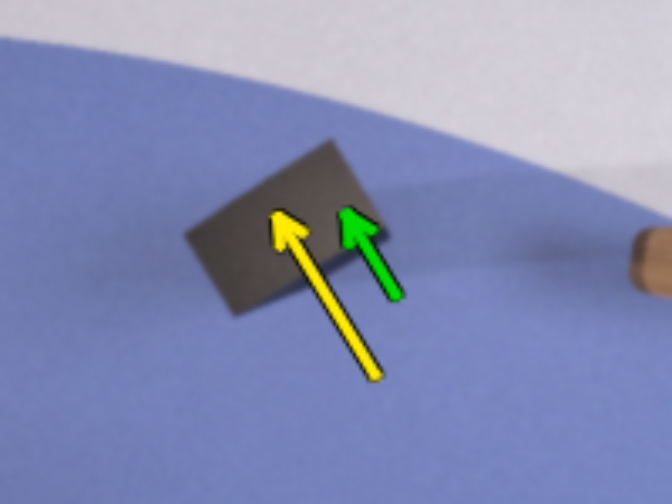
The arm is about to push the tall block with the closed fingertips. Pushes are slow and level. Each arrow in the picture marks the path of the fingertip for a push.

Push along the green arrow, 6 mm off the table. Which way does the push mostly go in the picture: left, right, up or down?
up

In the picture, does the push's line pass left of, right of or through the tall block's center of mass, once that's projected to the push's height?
Right of it

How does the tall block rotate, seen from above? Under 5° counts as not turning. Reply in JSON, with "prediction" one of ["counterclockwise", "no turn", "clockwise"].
{"prediction": "counterclockwise"}
